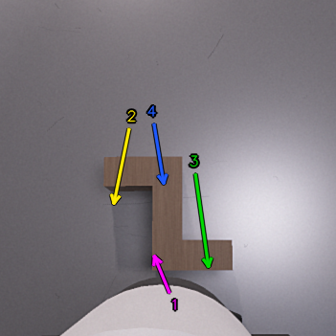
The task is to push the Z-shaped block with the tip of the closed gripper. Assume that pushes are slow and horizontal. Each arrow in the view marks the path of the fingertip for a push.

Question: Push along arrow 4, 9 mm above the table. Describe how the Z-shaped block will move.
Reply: It slides along with almost no turn.
